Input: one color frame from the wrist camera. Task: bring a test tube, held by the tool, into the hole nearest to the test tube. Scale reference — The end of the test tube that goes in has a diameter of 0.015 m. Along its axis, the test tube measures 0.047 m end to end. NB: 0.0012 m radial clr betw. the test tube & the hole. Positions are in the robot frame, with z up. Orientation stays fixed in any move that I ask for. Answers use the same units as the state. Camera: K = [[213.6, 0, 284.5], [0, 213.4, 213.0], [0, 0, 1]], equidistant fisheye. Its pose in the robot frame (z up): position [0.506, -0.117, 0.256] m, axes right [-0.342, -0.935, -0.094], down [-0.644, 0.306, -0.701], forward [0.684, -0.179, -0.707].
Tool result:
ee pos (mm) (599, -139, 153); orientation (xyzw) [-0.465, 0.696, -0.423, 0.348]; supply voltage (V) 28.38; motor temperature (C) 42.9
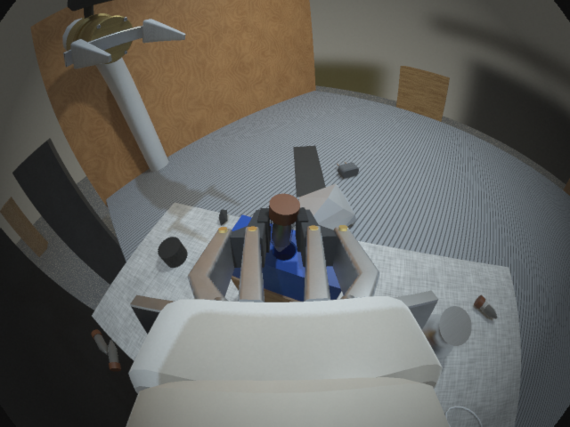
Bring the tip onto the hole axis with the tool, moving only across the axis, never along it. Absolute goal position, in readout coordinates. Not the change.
(598, -142, 153)

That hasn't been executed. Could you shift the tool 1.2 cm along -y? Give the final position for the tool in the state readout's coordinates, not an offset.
(599, -151, 153)
